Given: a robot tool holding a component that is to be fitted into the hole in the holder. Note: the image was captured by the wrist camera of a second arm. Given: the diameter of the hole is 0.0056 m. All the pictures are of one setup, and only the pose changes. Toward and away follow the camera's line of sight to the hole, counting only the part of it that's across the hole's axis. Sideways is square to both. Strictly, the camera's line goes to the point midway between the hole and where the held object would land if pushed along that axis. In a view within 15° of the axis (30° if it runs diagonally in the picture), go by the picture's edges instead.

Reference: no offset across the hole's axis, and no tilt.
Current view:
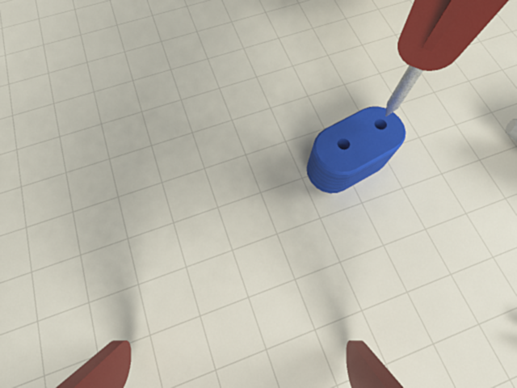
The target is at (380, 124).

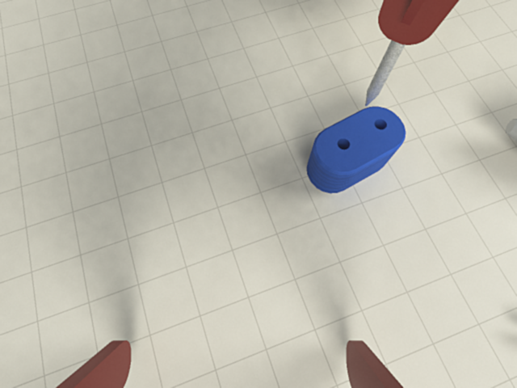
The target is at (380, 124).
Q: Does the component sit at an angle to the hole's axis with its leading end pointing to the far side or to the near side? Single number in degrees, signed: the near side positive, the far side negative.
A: +11
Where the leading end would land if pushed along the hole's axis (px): (360, 115)
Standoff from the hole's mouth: 7.6 mm

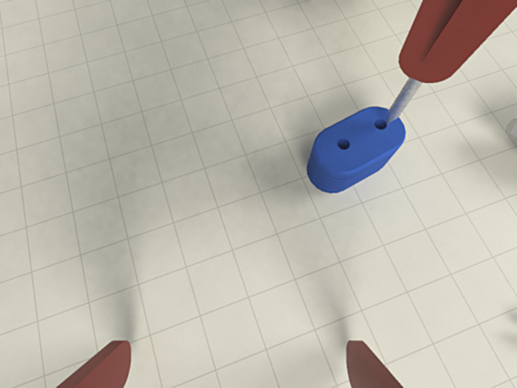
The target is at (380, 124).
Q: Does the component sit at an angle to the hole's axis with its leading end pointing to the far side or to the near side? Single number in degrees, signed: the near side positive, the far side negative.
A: 0
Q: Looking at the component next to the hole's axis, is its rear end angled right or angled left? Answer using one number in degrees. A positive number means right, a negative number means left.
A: 0
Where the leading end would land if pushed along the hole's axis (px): (386, 125)
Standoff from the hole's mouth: 1.6 mm

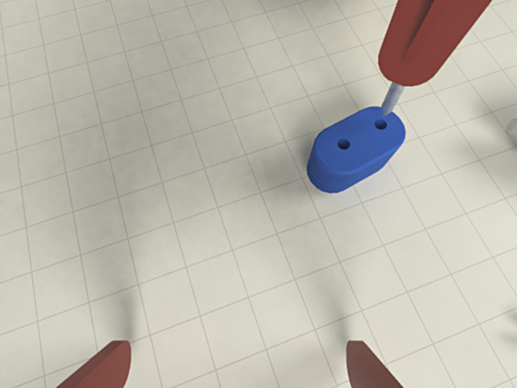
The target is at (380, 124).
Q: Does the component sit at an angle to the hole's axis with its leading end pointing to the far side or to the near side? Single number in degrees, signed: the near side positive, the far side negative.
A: -7
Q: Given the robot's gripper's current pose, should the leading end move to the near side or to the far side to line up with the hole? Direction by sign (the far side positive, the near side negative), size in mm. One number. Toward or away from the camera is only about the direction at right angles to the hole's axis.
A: -0.9
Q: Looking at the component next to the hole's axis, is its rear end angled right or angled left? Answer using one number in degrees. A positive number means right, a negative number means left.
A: -3
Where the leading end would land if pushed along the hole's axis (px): (379, 121)
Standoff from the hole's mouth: 4.5 mm

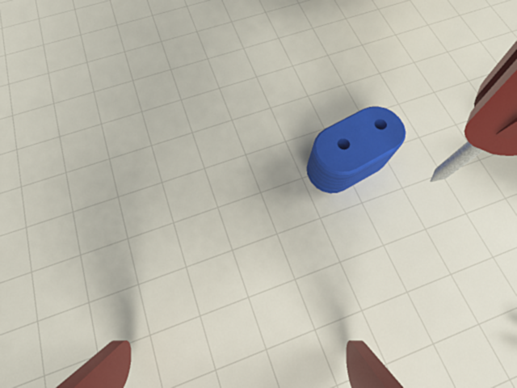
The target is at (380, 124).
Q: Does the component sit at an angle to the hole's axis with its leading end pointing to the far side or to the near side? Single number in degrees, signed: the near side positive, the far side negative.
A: +1
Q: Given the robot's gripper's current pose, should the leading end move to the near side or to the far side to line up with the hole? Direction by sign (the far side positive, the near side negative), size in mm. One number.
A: +14.8
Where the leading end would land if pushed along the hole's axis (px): (419, 189)
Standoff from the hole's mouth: 9.5 mm

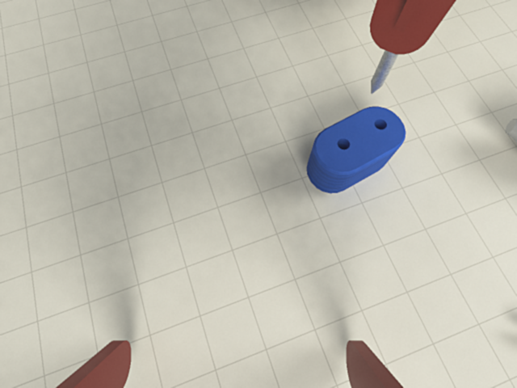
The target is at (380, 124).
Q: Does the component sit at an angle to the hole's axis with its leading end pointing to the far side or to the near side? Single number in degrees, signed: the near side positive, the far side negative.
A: -6
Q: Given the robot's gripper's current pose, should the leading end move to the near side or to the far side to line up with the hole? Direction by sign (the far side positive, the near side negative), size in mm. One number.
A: -5.5
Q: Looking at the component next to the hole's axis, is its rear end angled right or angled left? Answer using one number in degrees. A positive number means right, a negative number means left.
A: 0
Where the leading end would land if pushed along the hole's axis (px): (365, 105)
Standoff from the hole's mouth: 9.2 mm
